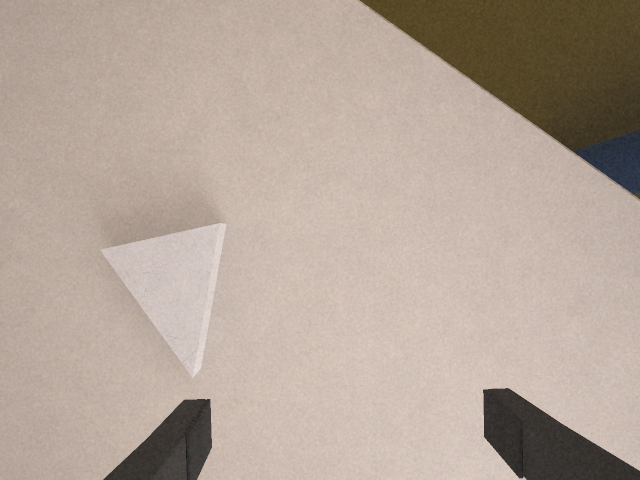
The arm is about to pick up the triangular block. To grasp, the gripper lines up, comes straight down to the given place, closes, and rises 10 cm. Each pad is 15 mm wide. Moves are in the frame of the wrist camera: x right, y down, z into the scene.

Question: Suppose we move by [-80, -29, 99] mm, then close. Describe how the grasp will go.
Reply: It's held firmly, and lifts cleanly.

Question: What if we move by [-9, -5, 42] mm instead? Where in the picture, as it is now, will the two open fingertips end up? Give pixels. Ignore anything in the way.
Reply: [213, 368] and [422, 361]

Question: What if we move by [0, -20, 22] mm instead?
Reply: [226, 343] and [461, 335]
